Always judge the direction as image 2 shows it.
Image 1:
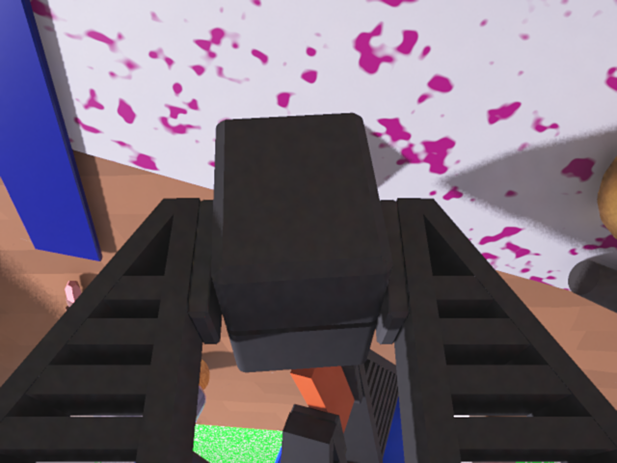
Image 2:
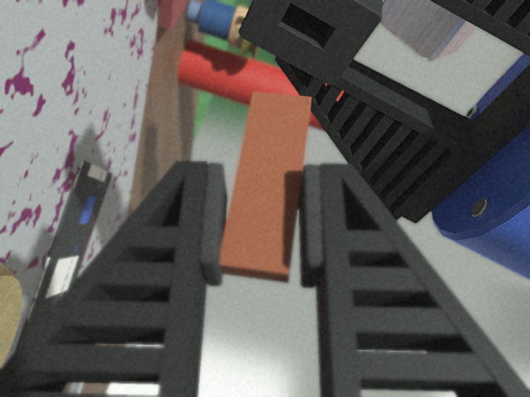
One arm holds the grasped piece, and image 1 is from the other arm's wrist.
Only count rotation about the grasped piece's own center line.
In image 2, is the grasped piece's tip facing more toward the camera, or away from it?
Away

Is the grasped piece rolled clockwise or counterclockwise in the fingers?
Counterclockwise

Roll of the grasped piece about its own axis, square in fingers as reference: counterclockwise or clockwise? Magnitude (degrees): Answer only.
3 degrees counterclockwise

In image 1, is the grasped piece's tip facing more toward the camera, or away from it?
Toward
